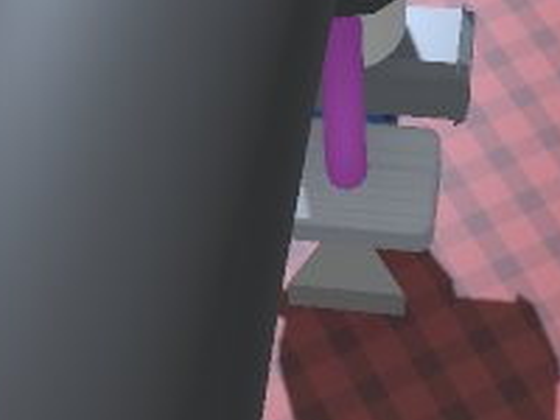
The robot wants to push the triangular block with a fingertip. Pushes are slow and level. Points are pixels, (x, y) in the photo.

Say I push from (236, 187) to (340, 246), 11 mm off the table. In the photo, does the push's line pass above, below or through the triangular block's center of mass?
Above it

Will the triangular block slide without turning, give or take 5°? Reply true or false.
false
